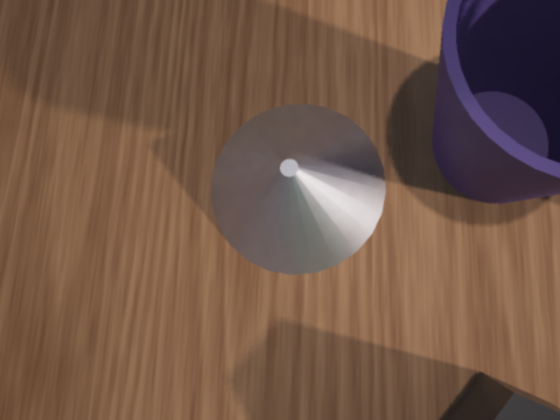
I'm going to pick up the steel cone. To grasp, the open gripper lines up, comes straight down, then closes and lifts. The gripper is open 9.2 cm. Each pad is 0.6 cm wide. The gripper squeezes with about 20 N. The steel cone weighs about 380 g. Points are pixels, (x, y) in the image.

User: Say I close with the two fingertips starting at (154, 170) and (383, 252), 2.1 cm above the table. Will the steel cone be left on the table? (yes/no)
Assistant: yes
